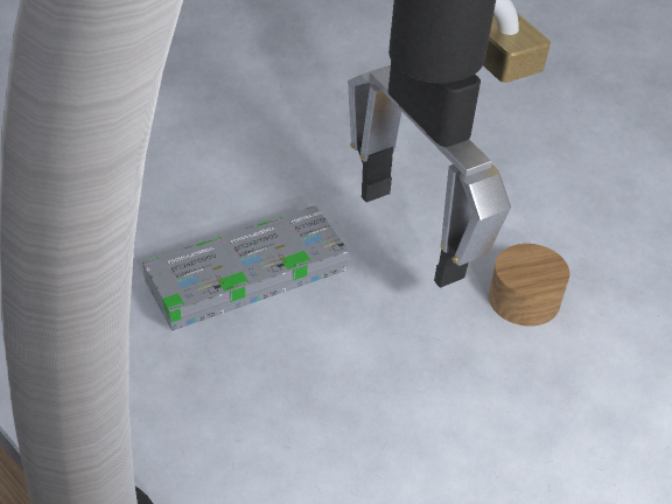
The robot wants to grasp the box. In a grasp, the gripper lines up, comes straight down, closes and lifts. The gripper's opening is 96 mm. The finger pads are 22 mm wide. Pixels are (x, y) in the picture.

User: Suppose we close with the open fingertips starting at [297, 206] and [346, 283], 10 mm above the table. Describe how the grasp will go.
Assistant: It's held firmly, and lifts cleanly.
